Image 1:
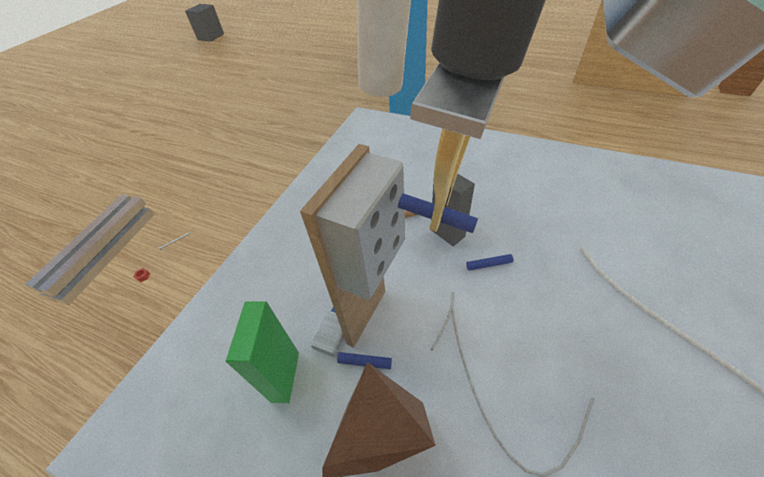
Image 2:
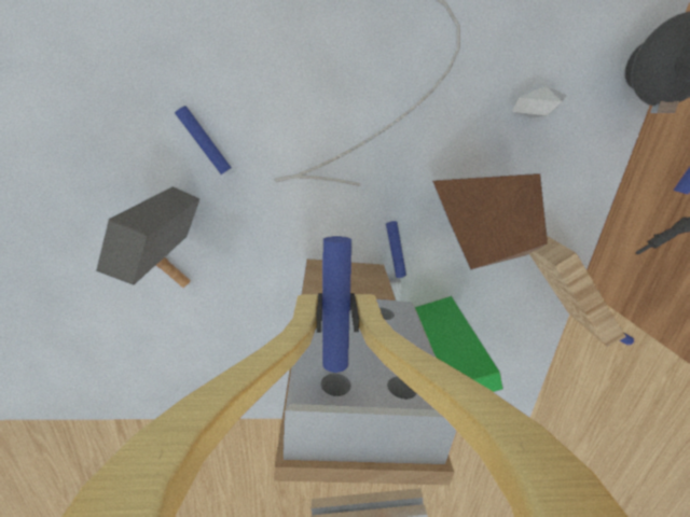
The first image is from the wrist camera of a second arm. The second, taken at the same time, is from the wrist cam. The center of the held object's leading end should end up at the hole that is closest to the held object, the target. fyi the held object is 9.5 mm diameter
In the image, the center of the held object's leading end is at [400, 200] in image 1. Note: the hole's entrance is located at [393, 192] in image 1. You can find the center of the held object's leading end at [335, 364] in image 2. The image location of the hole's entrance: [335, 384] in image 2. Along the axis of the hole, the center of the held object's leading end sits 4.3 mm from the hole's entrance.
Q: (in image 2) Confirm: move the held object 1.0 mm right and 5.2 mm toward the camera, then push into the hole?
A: Not yet. Swing the held object's tail end 5° right and 7° toward the camera, pivoting on its leading end. Then make that move, and push it straight in.
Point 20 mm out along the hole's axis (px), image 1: [424, 202]
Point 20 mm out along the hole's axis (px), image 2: [341, 338]
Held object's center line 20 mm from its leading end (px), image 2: [336, 314]
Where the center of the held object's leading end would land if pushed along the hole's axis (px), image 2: [334, 373]
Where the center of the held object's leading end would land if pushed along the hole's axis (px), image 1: [394, 198]
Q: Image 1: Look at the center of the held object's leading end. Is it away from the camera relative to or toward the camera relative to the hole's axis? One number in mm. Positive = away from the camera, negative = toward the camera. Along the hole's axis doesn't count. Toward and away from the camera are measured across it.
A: 4.2
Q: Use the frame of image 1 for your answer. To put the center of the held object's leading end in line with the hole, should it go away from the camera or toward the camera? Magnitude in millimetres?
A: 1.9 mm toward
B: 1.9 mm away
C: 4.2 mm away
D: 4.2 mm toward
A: D
